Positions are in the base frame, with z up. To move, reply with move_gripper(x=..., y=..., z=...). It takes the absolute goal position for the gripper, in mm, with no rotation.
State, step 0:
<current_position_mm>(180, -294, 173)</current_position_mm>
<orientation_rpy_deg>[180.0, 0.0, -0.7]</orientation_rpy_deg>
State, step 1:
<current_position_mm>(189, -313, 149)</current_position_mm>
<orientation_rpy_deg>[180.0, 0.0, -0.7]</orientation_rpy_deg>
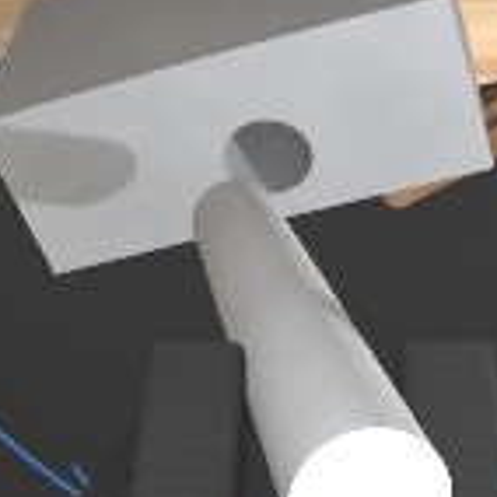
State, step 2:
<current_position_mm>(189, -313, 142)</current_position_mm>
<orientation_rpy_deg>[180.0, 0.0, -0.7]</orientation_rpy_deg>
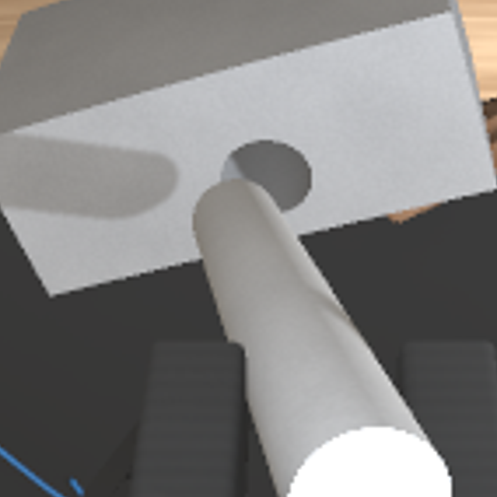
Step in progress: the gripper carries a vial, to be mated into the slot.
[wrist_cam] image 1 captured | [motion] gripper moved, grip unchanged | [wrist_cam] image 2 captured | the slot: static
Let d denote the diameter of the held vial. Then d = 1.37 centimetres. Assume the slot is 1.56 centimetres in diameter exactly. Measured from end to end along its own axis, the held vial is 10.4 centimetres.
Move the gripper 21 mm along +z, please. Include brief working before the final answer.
Now at (189, -313, 142)
Move by (0, 0, 21)
x: 189 + 0 = 189
y: -313 + 0 = -313
z: 142 + 21 = 163
=> move_gripper(x=189, y=-313, z=163)

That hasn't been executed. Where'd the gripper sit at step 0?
(180, -294, 173)

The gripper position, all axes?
(189, -313, 142)

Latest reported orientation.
[180.0, 0.0, -0.7]
